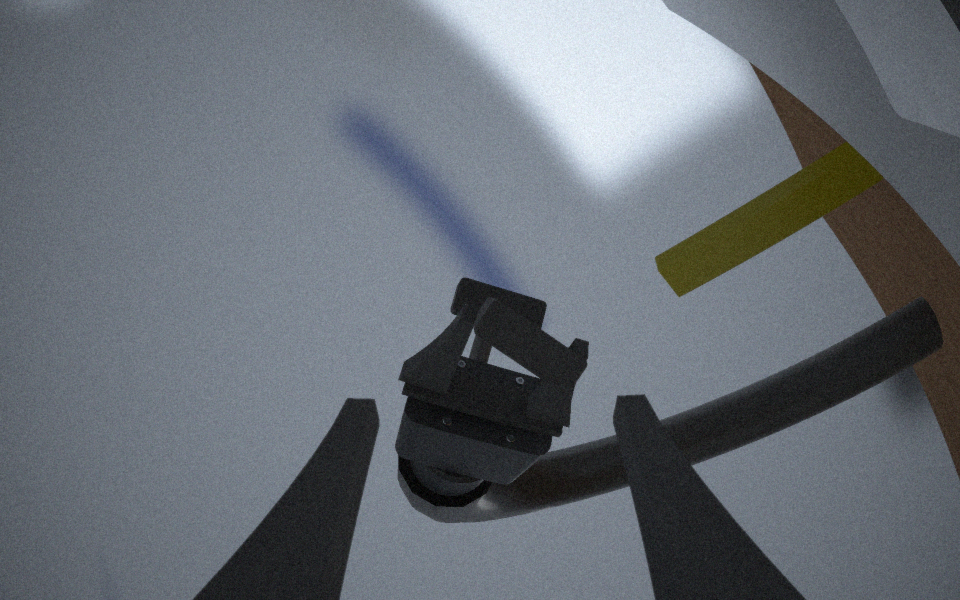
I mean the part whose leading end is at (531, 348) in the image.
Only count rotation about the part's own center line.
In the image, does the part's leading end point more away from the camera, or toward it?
Toward
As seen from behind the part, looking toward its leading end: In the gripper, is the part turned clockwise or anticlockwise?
Anticlockwise
